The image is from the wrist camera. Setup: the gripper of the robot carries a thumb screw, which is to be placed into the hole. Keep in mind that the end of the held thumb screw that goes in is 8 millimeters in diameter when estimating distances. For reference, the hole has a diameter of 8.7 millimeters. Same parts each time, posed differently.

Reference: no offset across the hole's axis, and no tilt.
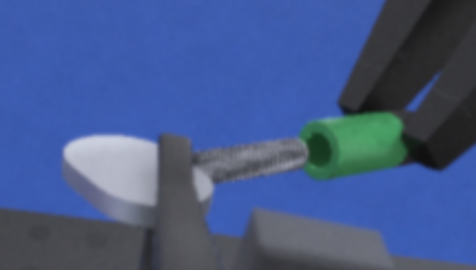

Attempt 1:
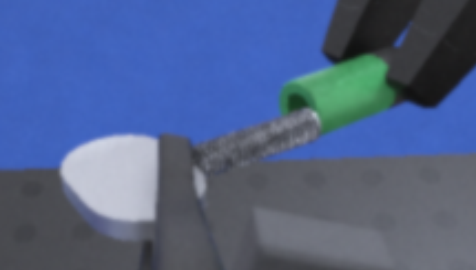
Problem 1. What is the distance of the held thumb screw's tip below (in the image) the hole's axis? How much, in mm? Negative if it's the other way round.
4
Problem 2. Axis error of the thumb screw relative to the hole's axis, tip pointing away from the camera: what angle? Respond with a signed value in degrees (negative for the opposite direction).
-3.8
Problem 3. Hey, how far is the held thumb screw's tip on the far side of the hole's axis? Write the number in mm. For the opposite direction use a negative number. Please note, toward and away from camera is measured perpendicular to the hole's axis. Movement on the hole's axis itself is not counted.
-6
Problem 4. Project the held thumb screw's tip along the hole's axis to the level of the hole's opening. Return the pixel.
(319, 121)

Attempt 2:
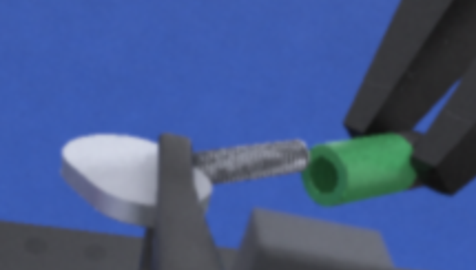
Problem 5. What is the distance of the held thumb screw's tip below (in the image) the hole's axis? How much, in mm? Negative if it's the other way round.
-6
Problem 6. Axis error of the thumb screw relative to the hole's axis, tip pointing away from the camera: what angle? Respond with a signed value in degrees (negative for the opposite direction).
-1.1
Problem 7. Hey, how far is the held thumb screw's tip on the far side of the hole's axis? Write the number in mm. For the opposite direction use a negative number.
5
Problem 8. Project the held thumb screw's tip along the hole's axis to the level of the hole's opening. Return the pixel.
(303, 155)

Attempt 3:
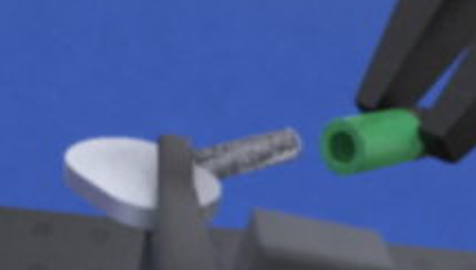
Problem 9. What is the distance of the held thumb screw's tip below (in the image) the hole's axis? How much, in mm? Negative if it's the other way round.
-3
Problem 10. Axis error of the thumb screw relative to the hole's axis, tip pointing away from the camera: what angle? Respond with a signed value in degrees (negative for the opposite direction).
2.2
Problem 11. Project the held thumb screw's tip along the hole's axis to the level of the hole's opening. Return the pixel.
(339, 135)

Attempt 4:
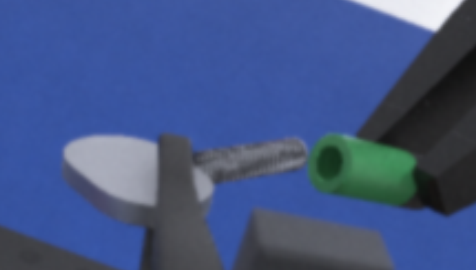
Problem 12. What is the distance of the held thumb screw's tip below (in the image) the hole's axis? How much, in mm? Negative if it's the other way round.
-1
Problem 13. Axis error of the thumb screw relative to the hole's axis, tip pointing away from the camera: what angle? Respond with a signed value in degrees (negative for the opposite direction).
3.5
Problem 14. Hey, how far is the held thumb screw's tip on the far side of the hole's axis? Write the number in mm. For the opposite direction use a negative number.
1
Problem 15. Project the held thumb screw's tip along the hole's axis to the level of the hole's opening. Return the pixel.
(325, 160)

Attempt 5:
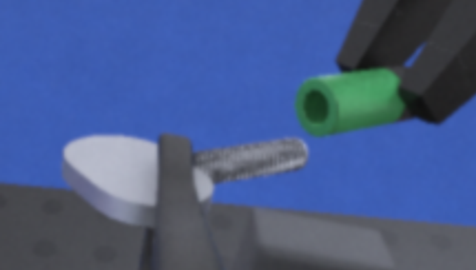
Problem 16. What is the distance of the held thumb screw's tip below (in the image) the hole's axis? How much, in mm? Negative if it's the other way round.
10
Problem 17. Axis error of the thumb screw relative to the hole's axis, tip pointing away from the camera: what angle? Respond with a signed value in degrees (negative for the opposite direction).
1.5
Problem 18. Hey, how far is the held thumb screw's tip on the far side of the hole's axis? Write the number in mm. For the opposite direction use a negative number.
-1
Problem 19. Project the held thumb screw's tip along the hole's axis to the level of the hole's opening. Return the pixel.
(326, 147)

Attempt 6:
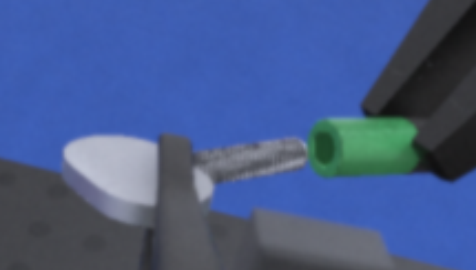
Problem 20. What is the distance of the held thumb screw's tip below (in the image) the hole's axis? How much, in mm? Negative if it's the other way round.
1
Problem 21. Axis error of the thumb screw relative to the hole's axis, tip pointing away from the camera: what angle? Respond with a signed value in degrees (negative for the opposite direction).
9.7
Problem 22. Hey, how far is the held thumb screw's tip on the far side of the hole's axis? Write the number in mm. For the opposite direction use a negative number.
-6
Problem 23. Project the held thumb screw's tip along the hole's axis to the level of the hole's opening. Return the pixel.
(337, 152)

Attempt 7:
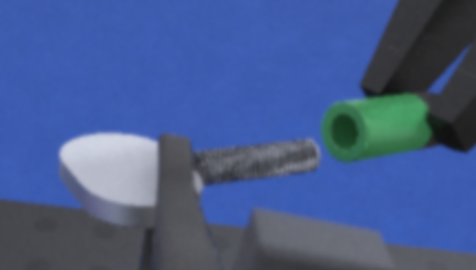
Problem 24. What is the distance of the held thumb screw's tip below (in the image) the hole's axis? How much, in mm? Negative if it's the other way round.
4
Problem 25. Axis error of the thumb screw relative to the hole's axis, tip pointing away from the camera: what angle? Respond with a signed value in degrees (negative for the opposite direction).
-9.4
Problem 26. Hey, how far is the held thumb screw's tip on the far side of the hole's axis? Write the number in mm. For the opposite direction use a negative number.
0
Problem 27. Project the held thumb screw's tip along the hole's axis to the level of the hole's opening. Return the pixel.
(346, 149)
